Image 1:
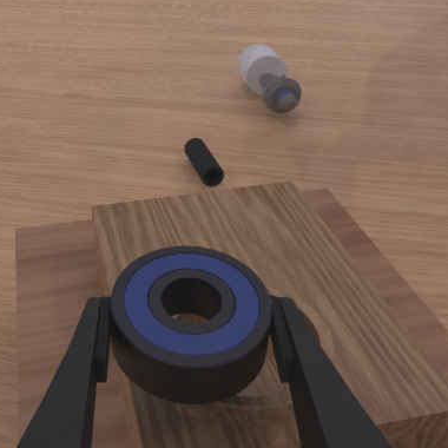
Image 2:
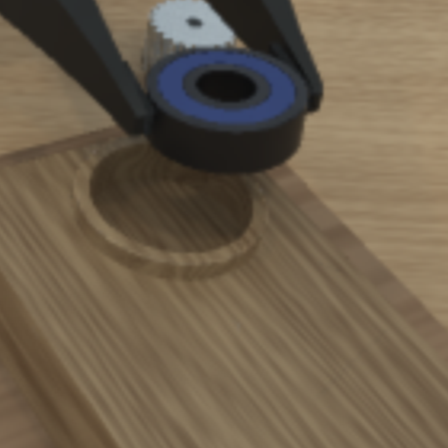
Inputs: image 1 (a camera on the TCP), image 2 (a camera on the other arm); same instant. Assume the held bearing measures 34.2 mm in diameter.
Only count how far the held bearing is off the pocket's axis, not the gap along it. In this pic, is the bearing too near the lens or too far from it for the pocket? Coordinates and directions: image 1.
Too near

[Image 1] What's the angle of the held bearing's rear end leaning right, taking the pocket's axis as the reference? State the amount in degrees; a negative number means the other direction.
4

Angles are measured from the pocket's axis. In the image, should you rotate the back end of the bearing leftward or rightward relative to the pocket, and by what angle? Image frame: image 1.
Leftward, 4°

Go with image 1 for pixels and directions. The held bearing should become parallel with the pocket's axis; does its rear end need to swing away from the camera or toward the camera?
Away

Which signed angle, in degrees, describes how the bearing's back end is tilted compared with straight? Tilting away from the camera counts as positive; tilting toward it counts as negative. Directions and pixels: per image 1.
-6°
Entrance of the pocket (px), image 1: (244, 337)
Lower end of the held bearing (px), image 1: (188, 335)
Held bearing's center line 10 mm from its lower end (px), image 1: (191, 302)
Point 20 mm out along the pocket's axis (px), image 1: (246, 268)
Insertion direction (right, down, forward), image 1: [0.03, 0.92, 0.39]
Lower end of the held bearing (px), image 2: (221, 128)
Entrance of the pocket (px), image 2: (171, 195)
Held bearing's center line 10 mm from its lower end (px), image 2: (225, 89)
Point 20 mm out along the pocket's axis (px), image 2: (187, 122)
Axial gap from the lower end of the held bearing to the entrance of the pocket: 9.2 mm
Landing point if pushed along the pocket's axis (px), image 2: (213, 160)
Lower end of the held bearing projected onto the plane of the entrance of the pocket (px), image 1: (188, 368)

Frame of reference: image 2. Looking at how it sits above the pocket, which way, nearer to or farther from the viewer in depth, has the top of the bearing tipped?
Away from the viewer

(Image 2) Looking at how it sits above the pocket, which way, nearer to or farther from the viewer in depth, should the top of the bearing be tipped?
Toward the viewer

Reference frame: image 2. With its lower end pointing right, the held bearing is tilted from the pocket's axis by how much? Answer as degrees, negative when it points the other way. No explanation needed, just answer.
6

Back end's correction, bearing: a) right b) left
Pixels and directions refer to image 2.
a
